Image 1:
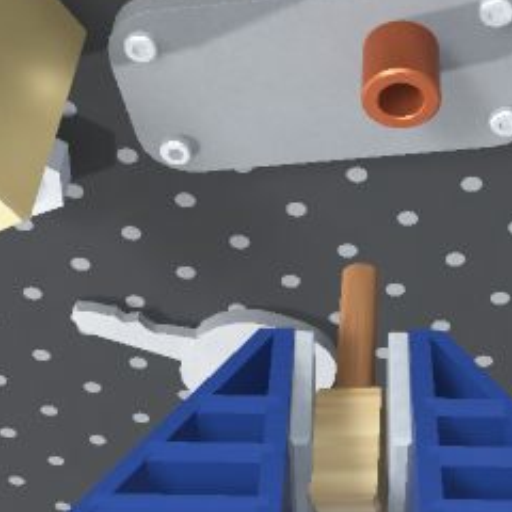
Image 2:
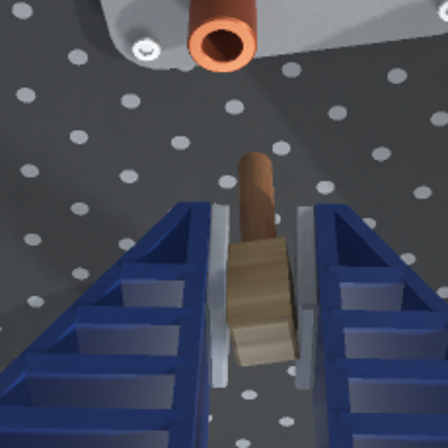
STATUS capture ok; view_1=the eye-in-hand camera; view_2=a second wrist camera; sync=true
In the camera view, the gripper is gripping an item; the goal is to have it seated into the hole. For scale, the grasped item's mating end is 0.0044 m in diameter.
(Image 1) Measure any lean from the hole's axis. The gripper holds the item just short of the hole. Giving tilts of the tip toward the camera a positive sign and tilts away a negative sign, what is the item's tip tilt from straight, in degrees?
+4°
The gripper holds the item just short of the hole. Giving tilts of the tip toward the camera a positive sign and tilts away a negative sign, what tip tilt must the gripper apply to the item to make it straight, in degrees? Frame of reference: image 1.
-4°
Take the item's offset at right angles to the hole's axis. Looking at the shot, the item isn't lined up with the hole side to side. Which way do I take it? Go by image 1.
Right
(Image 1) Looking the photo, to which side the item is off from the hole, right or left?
Left
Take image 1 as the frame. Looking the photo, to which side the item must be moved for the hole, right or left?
Right
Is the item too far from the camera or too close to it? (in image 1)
Too far from the camera, by 2.2 mm.
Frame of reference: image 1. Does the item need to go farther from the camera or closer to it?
Closer to the camera, by 2.2 mm.
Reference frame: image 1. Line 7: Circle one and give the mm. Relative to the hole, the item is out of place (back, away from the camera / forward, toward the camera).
Back, away from the camera, 2.2 mm
